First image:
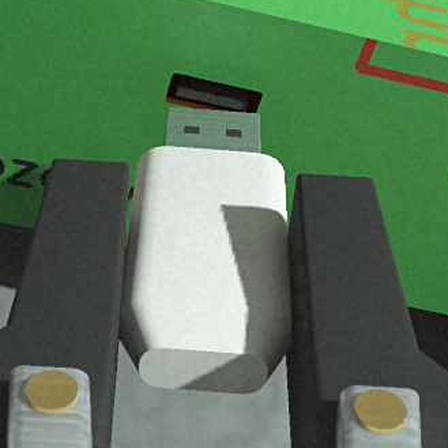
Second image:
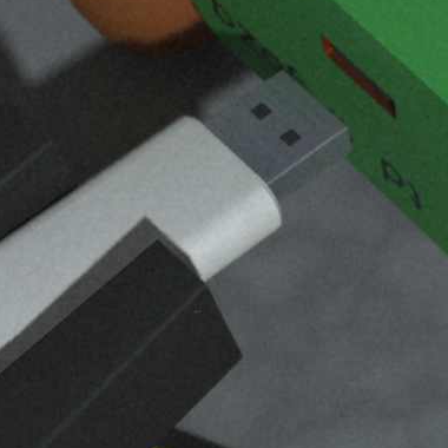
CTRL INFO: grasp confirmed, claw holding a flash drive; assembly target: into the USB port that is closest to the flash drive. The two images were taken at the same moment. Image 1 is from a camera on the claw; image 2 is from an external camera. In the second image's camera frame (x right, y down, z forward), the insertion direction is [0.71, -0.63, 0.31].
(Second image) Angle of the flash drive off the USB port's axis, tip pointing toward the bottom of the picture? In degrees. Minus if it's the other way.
5

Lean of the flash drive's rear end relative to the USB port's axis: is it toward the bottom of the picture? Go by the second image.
no

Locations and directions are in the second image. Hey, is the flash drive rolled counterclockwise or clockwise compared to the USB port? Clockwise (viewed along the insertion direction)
counterclockwise

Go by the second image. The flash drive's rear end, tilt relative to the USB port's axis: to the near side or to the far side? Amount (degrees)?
near side, 4°
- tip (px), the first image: (212, 124)
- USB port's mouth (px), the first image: (213, 97)
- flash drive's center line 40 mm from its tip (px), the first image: (205, 316)
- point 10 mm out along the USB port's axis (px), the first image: (213, 142)
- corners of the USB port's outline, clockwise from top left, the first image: (173, 72), (263, 92), (253, 121), (164, 101)
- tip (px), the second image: (317, 109)
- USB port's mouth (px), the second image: (358, 76)
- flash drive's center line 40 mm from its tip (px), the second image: (26, 315)
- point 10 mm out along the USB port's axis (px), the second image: (293, 131)
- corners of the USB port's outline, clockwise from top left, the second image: (320, 32), (394, 101), (396, 120), (323, 53)
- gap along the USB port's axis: 6 mm
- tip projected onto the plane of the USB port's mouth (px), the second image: (357, 75)
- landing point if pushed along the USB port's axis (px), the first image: (212, 96)
